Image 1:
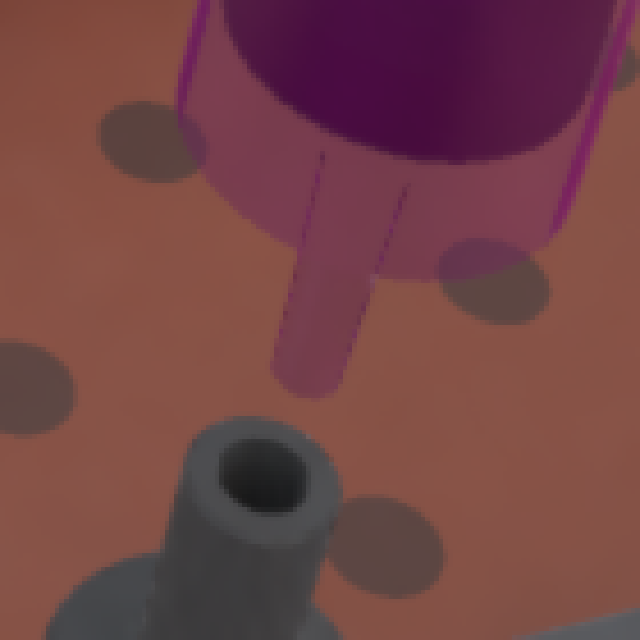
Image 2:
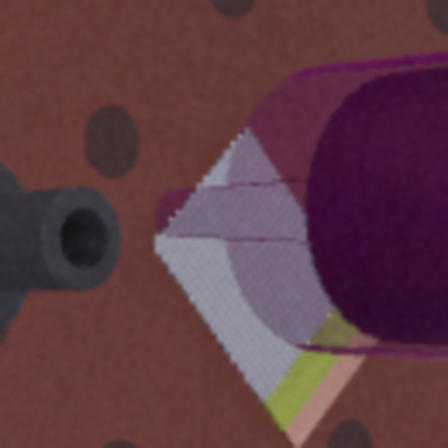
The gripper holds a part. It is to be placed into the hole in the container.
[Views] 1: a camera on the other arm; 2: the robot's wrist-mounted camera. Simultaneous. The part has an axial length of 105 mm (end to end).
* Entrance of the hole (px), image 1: (263, 475)
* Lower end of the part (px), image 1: (305, 372)
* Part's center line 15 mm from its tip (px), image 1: (359, 191)
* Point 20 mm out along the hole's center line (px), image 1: (325, 255)
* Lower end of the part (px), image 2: (172, 213)
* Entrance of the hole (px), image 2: (84, 238)
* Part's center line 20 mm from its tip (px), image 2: (333, 210)
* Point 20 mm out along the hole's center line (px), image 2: (231, 230)
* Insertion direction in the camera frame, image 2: [-0.54, -0.03, 0.84]
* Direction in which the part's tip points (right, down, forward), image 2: [-0.51, -0.06, 0.86]
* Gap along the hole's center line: 11.9 mm
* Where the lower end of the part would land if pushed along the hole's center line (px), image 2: (88, 219)
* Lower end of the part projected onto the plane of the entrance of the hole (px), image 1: (269, 501)
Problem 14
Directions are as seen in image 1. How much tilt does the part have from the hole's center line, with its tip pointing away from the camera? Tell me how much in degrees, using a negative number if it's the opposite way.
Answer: -3
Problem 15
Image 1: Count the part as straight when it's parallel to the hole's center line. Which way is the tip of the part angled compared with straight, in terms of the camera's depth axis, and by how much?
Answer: Toward the camera, 3°
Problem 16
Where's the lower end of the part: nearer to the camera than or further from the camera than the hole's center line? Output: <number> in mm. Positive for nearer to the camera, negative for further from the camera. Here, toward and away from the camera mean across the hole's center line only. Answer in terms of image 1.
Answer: 1.8
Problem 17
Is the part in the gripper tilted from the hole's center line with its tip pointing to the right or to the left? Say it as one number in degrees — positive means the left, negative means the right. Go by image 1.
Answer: 0
